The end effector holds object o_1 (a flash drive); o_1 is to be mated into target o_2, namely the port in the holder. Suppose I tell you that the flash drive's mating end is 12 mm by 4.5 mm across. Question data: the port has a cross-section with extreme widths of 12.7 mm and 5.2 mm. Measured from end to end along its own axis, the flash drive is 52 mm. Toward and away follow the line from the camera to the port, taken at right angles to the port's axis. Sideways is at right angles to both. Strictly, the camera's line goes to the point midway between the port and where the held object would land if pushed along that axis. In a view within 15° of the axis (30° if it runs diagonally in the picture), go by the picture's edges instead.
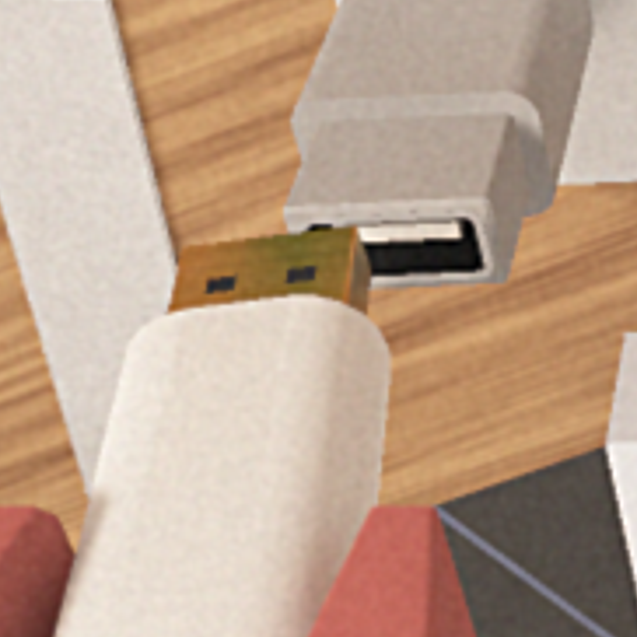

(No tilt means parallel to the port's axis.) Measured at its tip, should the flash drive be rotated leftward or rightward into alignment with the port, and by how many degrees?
Rightward, 6°
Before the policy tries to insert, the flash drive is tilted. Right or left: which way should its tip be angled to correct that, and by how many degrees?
Right, 6 degrees
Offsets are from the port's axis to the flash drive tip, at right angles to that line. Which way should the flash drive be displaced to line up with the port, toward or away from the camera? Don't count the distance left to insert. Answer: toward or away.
away
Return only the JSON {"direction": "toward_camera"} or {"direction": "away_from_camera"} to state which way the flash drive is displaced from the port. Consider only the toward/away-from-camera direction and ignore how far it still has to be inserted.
{"direction": "toward_camera"}
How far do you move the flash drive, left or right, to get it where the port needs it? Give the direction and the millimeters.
7.5 mm right
